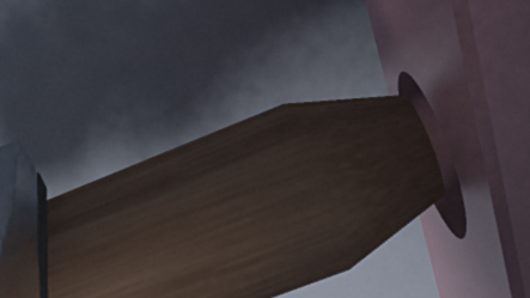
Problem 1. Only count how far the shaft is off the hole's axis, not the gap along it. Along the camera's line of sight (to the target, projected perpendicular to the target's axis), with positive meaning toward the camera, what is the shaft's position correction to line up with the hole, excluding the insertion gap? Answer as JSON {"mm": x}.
{"mm": -4}

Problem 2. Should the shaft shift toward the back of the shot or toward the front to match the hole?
Toward the back

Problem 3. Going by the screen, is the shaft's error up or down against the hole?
The error is up on the screen.

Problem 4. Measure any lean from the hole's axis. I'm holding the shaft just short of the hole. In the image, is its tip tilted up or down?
Up

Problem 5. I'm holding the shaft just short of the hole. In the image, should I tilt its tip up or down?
Down

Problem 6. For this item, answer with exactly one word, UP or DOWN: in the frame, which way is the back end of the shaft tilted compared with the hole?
DOWN
